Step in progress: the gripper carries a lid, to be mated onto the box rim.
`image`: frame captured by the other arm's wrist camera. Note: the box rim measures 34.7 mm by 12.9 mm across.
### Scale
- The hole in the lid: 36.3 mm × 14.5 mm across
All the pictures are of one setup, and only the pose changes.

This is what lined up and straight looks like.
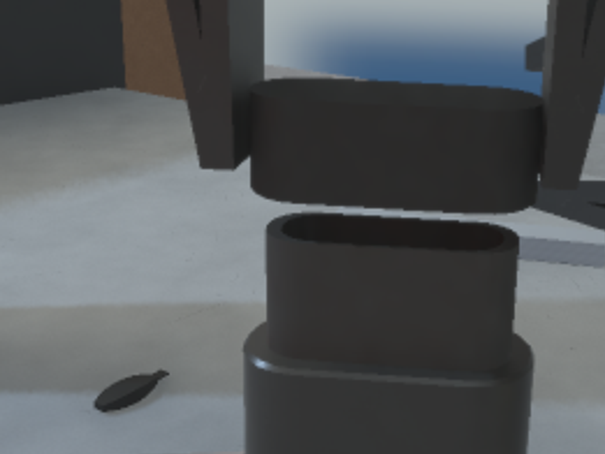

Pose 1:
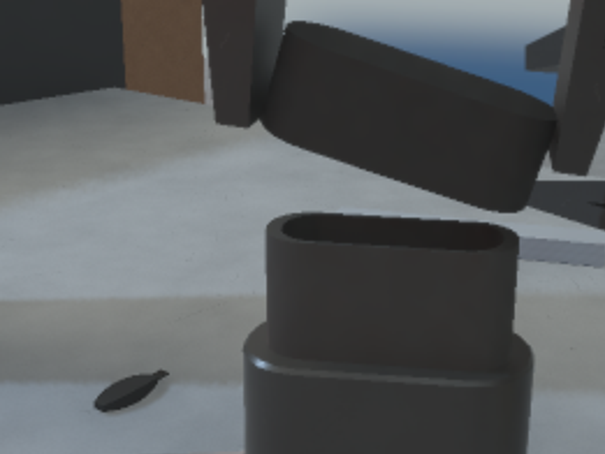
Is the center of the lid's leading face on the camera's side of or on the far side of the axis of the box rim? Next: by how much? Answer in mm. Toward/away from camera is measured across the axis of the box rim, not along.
far side, 4 mm
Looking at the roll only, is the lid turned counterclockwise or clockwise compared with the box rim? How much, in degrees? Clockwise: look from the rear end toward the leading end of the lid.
0 degrees
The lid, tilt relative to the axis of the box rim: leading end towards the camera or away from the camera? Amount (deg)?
away, 3 degrees
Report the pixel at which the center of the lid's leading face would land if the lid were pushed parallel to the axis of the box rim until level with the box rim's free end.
(392, 222)
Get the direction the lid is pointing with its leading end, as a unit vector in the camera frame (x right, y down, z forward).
[-0.31, 0.90, 0.30]
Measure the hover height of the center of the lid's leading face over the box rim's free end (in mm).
9 mm

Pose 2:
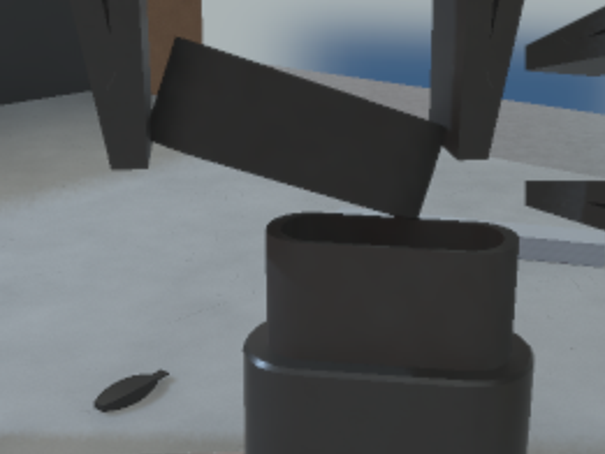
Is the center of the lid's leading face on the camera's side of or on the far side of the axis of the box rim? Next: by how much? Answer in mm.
far side, 3 mm
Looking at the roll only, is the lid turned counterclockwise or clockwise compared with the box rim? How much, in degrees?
counterclockwise, 18 degrees
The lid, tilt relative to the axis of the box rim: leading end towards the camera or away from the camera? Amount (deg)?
towards, 12 degrees
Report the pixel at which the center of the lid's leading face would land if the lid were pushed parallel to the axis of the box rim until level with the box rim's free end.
(286, 223)
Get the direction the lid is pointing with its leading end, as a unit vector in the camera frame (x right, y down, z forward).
[-0.31, 0.95, 0.04]
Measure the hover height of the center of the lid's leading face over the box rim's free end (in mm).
7 mm

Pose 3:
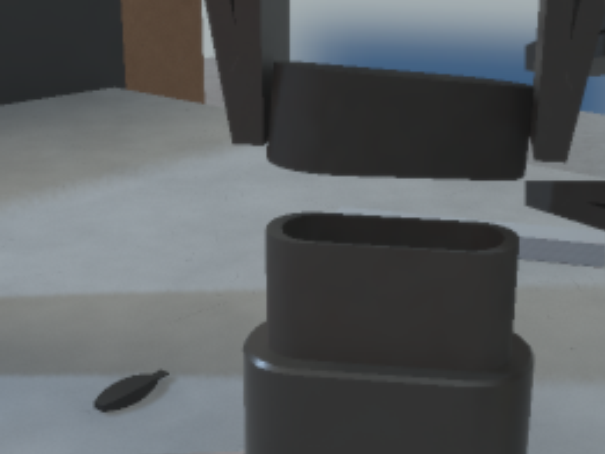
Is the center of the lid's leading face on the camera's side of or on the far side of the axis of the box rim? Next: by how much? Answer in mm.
far side, 8 mm
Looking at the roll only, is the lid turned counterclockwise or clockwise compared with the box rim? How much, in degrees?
counterclockwise, 27 degrees
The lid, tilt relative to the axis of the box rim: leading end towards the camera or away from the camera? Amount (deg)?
towards, 6 degrees
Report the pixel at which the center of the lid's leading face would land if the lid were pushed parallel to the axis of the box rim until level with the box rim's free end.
(398, 212)
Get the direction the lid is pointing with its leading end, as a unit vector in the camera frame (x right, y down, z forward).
[-0.11, 0.98, 0.16]
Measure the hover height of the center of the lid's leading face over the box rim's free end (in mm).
7 mm

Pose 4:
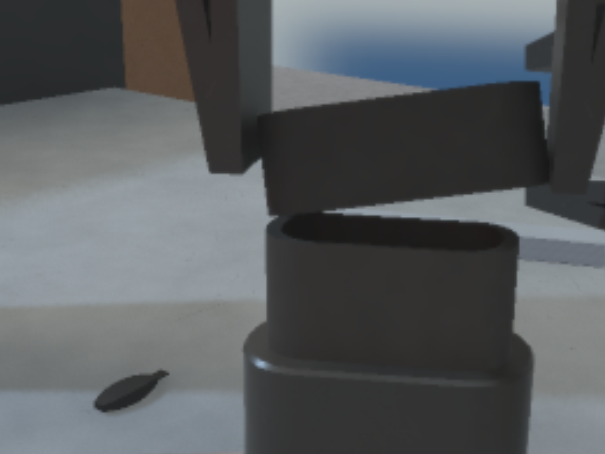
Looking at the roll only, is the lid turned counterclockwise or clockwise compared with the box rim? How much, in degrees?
0 degrees
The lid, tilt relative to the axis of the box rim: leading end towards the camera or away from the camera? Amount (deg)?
towards, 16 degrees
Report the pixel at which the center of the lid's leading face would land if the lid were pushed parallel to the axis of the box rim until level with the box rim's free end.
(408, 232)
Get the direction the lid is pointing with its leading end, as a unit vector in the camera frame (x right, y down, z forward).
[0.12, 0.99, 0.01]
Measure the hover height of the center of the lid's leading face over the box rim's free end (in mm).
5 mm

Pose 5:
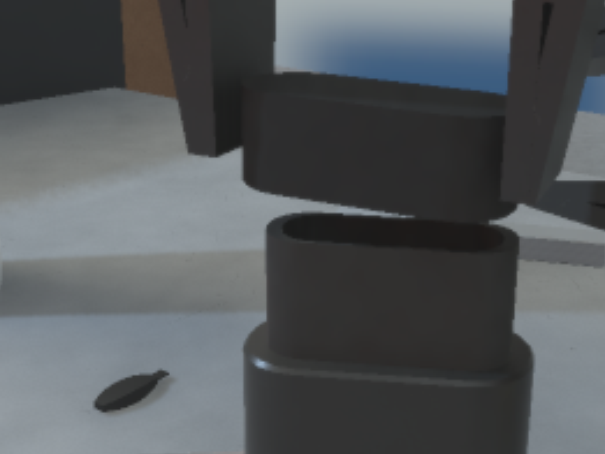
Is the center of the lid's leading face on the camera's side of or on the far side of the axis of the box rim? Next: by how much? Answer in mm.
0 mm
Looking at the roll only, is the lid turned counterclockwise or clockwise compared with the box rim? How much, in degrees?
clockwise, 15 degrees
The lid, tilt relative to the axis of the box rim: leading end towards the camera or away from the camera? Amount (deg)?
away, 1 degree
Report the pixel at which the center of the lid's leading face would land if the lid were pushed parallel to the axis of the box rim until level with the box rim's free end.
(376, 230)
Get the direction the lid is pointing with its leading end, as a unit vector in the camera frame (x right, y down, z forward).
[-0.05, 0.96, 0.29]
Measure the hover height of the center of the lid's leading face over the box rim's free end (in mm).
6 mm

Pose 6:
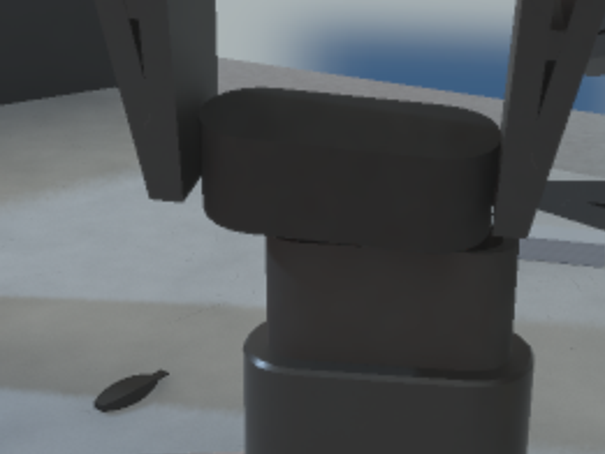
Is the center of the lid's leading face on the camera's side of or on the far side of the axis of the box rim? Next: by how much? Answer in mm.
camera's side, 1 mm
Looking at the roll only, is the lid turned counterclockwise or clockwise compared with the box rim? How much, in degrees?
0 degrees
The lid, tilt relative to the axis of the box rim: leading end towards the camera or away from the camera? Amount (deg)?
away, 12 degrees
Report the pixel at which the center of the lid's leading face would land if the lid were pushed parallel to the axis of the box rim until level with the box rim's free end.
(347, 233)
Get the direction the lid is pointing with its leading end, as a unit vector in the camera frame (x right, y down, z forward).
[-0.08, 0.88, 0.46]
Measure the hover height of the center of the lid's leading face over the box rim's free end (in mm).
3 mm

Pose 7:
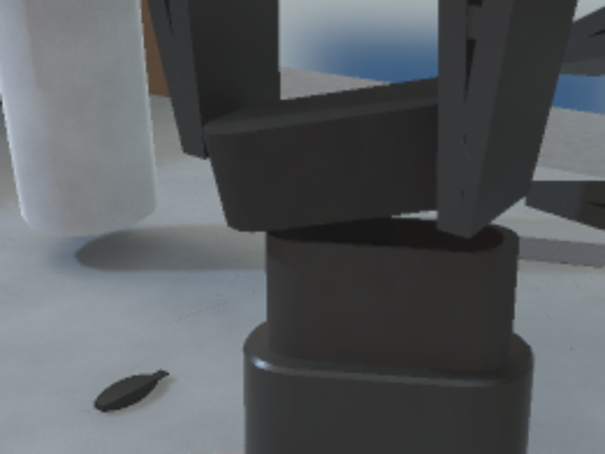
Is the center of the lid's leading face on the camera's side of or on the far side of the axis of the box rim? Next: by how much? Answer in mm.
far side, 1 mm
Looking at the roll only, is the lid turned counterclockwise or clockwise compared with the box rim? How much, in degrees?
clockwise, 3 degrees
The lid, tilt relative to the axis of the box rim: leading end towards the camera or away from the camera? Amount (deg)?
away, 1 degree
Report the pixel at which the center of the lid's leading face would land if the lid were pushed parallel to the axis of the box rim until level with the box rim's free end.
(363, 229)
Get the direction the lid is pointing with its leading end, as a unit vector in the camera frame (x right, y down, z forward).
[0.17, 0.94, 0.31]
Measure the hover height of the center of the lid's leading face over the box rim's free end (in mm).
4 mm
